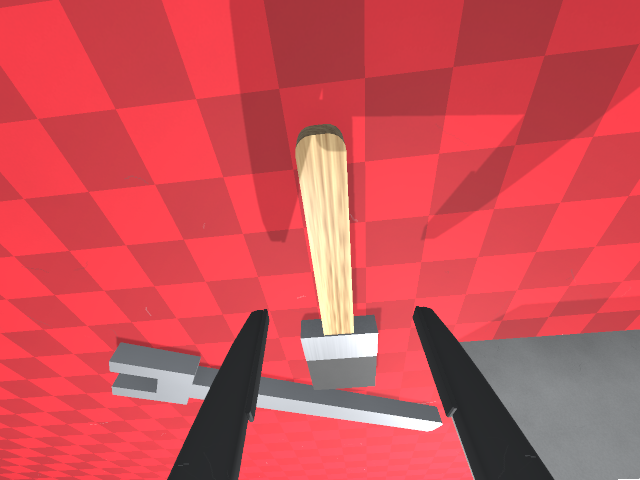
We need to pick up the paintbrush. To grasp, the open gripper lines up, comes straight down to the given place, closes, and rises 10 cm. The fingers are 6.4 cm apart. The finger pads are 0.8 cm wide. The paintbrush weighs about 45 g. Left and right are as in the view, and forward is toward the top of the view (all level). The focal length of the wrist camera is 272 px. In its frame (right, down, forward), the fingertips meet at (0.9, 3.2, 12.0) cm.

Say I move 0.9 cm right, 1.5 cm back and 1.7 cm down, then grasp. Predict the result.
The fingers miss it, and close on air.
